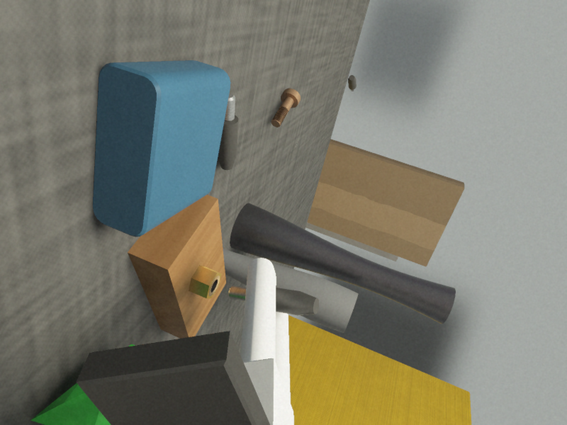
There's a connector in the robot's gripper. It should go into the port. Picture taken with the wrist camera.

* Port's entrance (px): (214, 285)
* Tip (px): (231, 292)
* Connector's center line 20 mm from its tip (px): (275, 299)
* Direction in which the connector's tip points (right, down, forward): [-0.90, -0.06, 0.43]
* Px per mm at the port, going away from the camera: 0.7
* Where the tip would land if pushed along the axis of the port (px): (212, 284)
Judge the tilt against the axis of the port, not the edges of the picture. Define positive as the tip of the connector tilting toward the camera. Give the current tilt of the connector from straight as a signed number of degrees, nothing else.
-18
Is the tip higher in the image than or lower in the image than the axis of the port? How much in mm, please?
0.3 mm higher
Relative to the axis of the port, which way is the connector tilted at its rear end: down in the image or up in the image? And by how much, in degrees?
11 degrees up
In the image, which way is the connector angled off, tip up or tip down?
Tip down
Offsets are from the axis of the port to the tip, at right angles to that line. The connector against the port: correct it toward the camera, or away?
away
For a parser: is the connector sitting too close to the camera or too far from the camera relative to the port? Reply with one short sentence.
It is too close to the camera.
